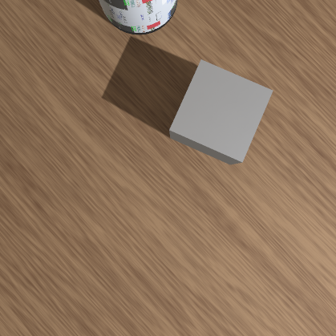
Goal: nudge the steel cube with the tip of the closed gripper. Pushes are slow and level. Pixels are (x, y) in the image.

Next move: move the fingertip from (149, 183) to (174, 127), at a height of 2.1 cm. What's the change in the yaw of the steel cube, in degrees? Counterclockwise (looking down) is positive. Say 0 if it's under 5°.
-28
